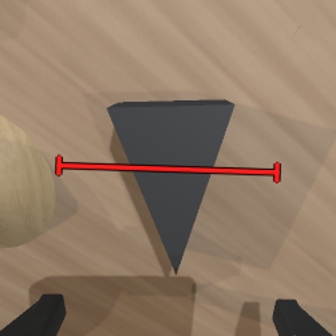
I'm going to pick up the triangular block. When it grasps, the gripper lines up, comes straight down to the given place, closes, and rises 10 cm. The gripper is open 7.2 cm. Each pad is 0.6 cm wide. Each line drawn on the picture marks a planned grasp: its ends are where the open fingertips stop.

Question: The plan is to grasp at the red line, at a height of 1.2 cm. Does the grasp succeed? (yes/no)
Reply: yes
